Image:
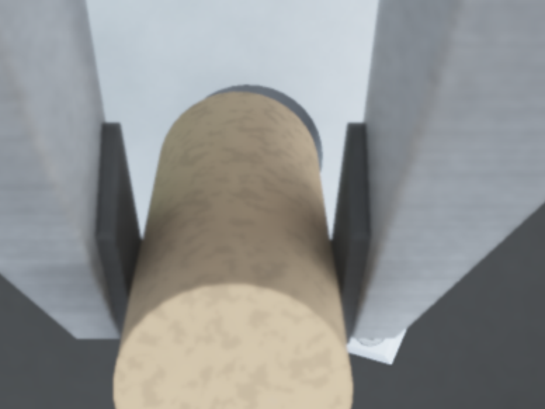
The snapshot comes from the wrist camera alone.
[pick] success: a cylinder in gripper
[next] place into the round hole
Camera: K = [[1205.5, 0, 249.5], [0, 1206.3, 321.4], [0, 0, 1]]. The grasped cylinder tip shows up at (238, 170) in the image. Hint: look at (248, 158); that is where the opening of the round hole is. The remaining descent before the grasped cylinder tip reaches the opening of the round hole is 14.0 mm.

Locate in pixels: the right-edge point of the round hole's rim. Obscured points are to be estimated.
(322, 159)
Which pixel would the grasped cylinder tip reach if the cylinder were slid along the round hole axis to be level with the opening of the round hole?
(239, 134)
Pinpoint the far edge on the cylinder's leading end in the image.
(237, 244)
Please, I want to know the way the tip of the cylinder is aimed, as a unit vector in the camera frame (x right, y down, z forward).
[0.00, -0.45, 0.89]
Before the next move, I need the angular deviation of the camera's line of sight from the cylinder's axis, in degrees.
19
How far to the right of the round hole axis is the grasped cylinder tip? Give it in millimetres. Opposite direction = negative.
-1.2
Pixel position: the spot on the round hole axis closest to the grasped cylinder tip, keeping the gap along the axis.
(247, 195)
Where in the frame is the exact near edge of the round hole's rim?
(249, 84)
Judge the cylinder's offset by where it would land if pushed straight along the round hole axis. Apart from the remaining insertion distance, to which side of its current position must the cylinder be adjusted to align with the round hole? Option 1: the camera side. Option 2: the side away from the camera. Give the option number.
2
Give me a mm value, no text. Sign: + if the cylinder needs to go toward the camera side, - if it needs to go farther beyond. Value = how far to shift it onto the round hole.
-3.3
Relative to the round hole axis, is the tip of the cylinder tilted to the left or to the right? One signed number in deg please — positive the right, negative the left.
0
